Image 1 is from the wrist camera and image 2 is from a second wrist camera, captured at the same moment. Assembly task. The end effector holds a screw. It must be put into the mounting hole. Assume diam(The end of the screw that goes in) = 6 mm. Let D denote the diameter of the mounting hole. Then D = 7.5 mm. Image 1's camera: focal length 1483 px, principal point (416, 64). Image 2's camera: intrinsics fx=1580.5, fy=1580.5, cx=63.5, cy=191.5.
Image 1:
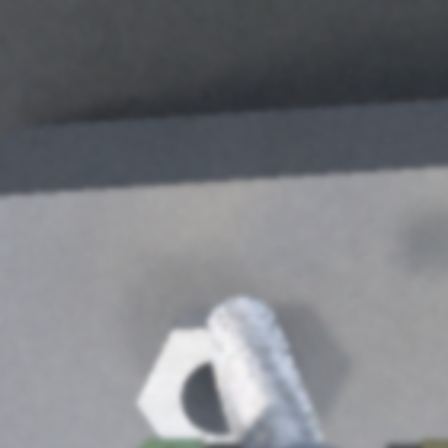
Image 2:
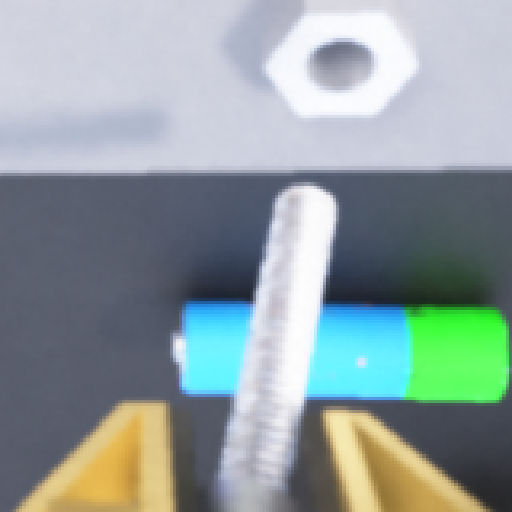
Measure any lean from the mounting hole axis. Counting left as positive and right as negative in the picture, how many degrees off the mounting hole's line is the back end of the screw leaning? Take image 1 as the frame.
-11°

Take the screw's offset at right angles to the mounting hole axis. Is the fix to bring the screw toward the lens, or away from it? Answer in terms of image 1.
Away from the lens, 10.3 mm.

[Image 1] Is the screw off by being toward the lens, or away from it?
Toward the lens, 10.3 mm.
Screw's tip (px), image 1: (240, 329)
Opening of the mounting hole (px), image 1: (220, 398)
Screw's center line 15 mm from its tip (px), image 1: (261, 390)
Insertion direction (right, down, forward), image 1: [-0.02, -0.13, 0.99]
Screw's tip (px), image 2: (306, 205)
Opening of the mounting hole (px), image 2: (341, 66)
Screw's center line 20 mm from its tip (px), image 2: (276, 357)
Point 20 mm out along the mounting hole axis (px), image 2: (357, 210)
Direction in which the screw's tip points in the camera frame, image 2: [0.24, -0.70, 0.68]
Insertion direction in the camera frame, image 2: [0.05, -0.72, 0.69]
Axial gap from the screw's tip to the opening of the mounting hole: 10.2 mm
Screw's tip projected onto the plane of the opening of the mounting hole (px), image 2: (300, 135)
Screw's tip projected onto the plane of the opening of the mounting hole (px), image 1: (251, 294)

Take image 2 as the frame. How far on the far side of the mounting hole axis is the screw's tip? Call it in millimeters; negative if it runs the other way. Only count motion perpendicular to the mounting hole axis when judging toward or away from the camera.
9.1

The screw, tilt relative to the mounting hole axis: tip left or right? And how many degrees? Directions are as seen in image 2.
Right, 11 degrees

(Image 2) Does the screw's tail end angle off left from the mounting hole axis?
Yes
